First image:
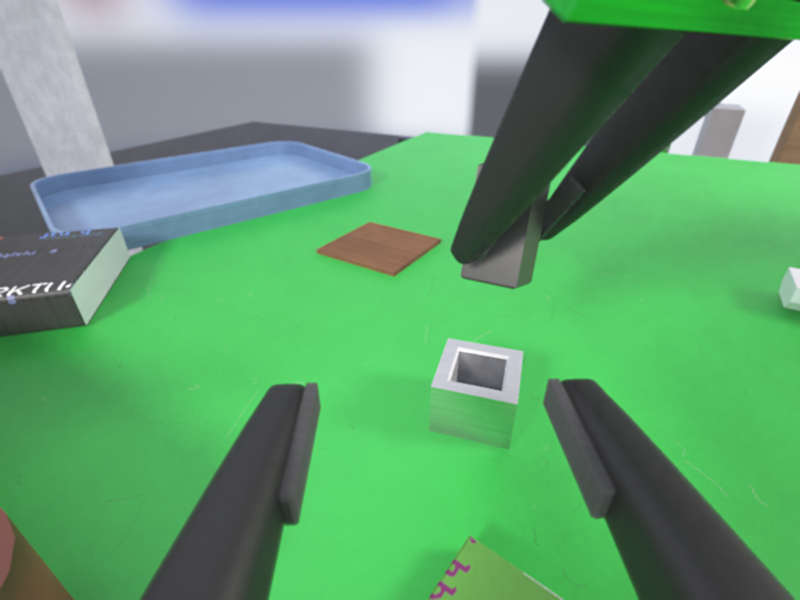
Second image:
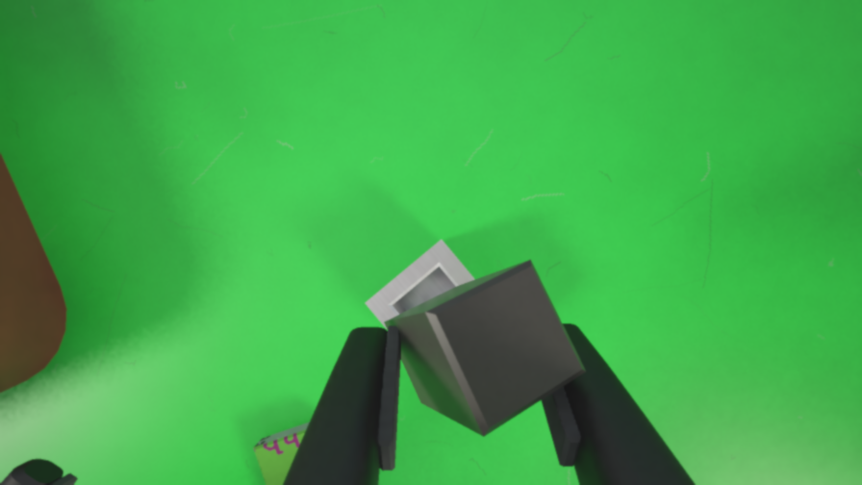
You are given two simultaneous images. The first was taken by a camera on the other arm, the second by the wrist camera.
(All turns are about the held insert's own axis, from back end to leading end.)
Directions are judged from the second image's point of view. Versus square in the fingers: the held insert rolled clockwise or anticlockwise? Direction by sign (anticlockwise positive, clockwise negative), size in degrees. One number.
25
